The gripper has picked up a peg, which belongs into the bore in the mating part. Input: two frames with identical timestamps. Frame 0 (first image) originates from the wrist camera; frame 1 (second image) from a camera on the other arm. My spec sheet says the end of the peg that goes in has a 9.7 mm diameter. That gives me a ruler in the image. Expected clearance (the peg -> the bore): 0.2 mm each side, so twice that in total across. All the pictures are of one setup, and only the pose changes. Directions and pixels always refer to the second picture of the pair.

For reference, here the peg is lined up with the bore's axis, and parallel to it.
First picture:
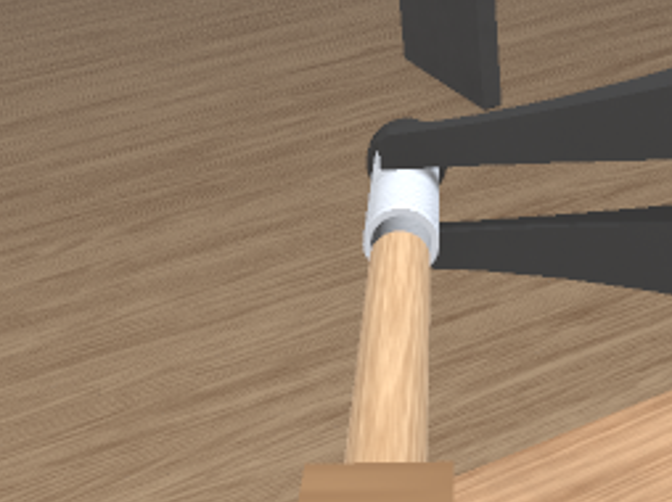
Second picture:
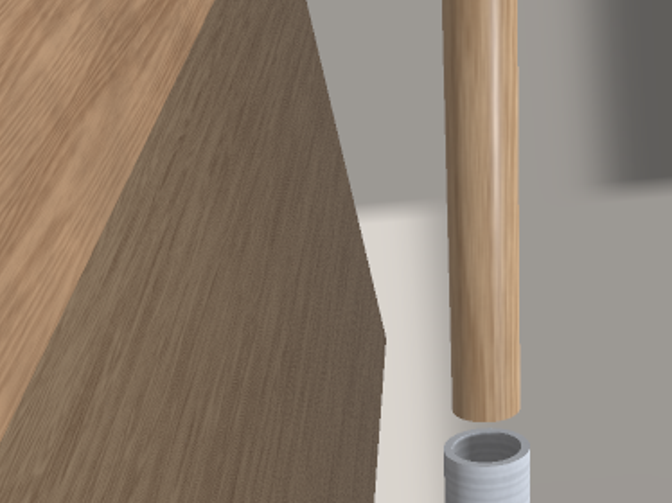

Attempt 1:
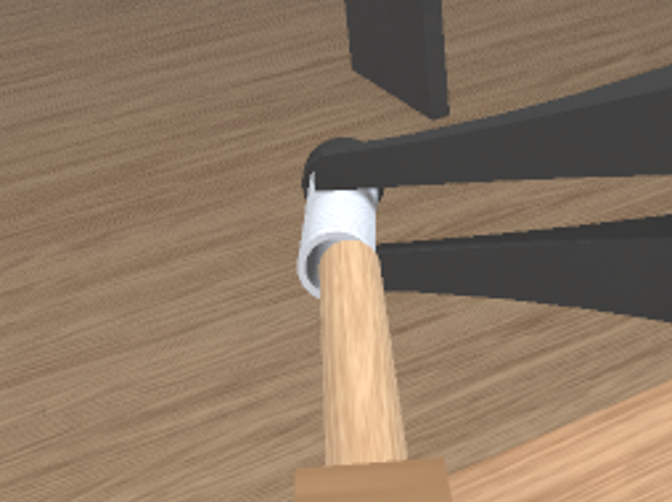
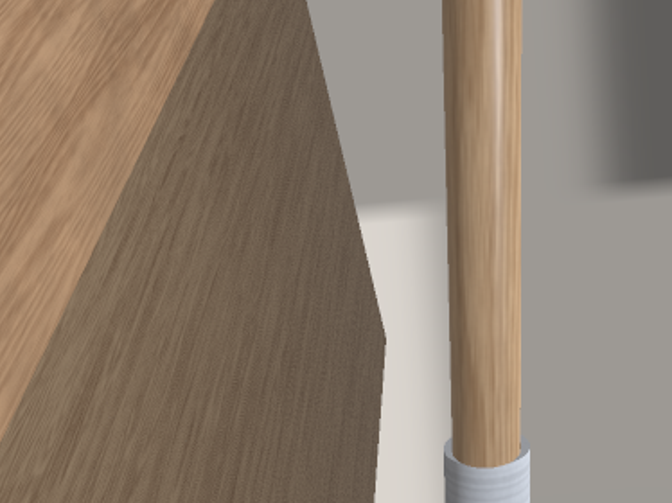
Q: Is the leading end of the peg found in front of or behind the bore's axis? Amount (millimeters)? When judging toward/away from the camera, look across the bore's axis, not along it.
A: 2.1 mm in front
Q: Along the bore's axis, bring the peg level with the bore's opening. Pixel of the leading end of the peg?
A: (486, 453)
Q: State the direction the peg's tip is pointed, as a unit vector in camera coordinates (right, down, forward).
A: [-0.01, 0.96, 0.29]

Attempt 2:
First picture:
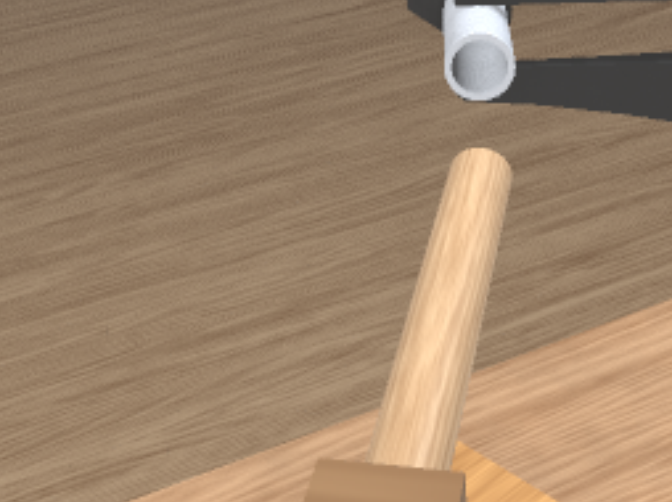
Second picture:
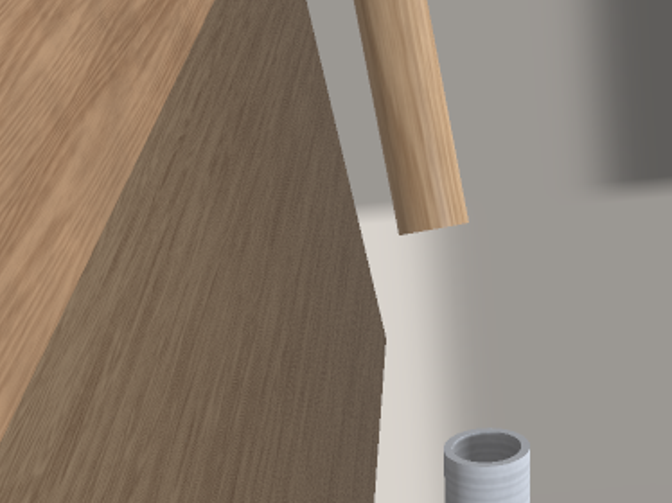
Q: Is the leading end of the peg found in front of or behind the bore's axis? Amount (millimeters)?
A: 1.5 mm behind
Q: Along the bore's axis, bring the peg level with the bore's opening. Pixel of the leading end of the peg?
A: (440, 443)
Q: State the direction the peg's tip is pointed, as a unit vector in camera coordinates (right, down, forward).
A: [0.18, 0.98, 0.06]

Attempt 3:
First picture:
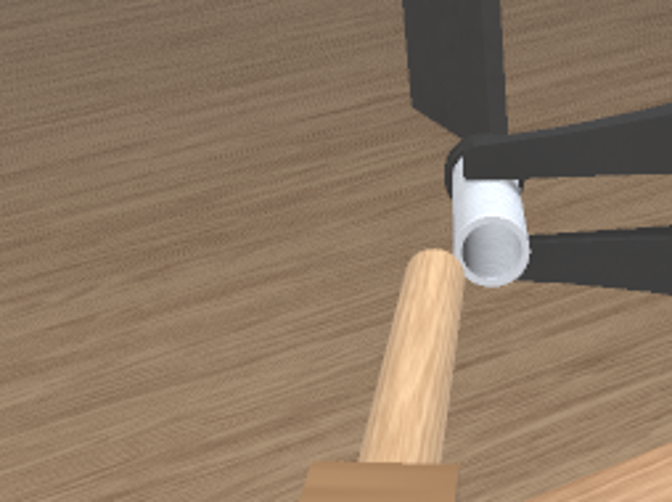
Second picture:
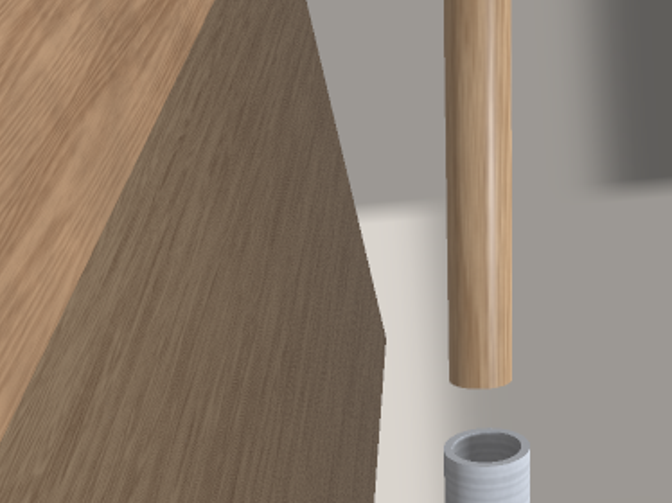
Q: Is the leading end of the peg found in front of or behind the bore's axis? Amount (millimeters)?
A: 9.5 mm behind
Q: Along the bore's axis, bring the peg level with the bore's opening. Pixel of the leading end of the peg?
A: (481, 419)
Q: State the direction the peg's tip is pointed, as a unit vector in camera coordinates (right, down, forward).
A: [0.00, 0.99, 0.16]

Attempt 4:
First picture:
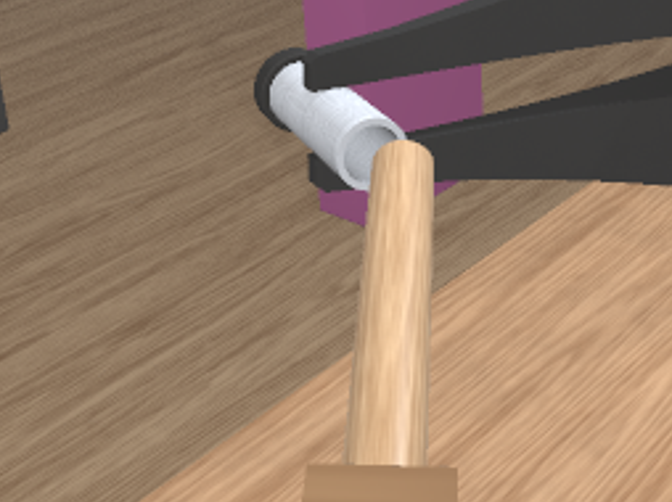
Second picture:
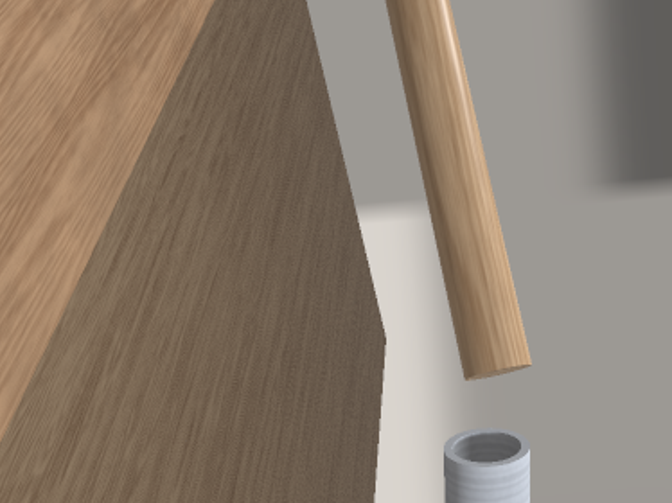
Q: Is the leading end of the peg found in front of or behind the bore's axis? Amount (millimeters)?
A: 0.6 mm in front
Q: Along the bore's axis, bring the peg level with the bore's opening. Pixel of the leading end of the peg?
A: (499, 448)
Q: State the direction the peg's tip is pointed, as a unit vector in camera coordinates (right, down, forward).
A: [0.22, 0.95, -0.20]
